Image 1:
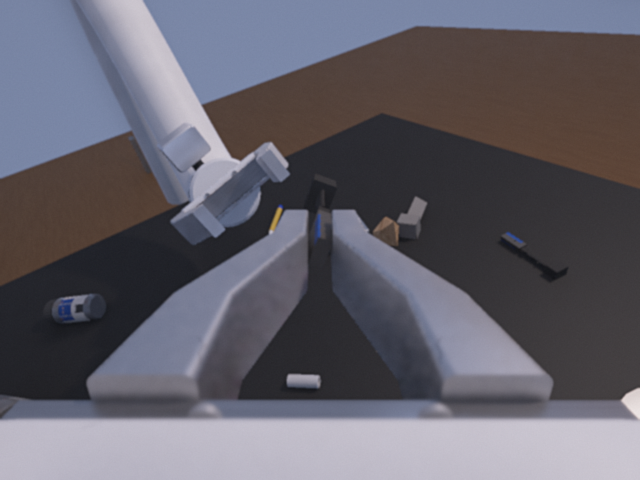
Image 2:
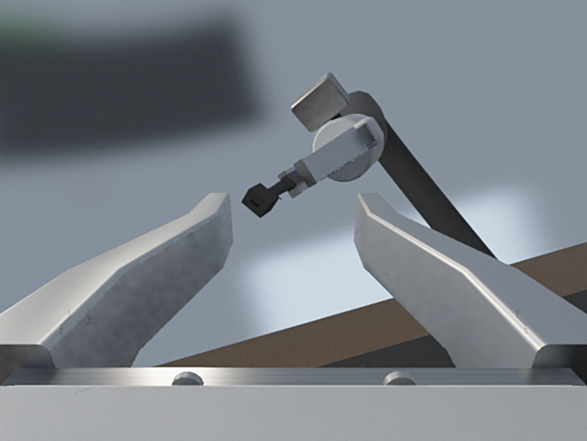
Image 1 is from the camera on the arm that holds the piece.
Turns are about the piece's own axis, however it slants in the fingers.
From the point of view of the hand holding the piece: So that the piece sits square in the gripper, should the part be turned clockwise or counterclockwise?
counterclockwise
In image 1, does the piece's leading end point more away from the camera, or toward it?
away
